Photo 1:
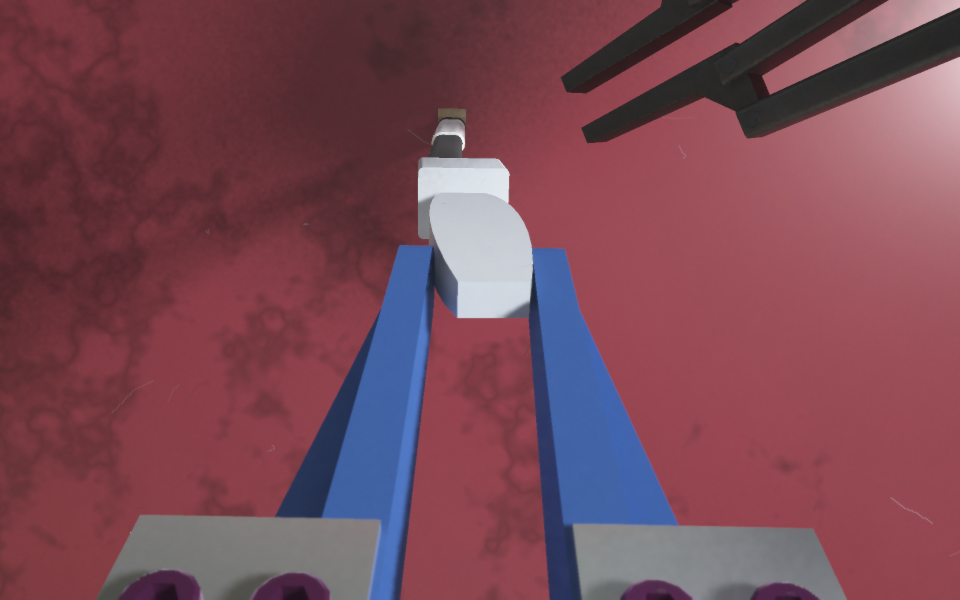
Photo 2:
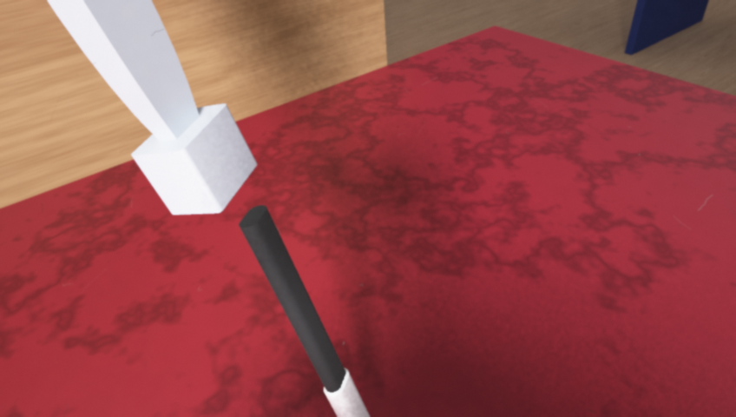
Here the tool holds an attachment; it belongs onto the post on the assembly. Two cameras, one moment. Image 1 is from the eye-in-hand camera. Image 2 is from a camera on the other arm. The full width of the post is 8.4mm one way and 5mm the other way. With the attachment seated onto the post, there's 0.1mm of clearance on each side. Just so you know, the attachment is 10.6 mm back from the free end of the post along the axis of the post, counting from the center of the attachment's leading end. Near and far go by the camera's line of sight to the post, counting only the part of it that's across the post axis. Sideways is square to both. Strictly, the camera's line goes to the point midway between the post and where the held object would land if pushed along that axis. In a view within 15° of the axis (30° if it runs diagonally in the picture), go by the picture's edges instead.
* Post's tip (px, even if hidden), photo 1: [441, 172]
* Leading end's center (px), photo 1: [459, 190]
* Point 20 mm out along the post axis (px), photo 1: [438, 186]
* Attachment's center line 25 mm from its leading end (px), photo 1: [466, 214]
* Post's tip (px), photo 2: [252, 216]
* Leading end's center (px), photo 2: [216, 189]
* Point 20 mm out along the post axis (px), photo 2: [215, 141]
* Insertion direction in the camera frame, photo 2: [0.27, 0.79, 0.54]
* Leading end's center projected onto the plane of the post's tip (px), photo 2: [236, 226]
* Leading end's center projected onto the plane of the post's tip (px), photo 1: [459, 182]
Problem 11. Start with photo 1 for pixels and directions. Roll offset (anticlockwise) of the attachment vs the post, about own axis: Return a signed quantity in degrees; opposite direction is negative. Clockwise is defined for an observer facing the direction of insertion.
0
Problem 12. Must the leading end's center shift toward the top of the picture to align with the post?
Yes
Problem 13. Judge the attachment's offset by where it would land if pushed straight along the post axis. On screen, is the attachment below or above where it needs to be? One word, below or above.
below
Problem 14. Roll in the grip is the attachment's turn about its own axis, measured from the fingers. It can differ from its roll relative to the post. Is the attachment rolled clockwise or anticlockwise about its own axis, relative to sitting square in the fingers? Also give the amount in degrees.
0°
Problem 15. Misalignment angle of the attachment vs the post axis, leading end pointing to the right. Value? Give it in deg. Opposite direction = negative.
-3
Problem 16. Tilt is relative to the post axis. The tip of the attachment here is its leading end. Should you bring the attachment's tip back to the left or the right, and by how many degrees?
The right, 3°
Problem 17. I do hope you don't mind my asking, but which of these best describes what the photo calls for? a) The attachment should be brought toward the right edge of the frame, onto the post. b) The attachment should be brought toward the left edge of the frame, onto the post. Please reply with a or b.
b
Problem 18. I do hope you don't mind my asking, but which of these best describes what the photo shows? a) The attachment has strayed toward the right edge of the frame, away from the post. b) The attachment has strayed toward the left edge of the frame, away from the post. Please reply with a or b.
a
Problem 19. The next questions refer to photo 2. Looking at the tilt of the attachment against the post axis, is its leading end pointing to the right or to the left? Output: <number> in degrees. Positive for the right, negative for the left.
2
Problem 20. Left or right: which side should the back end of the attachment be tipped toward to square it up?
Right
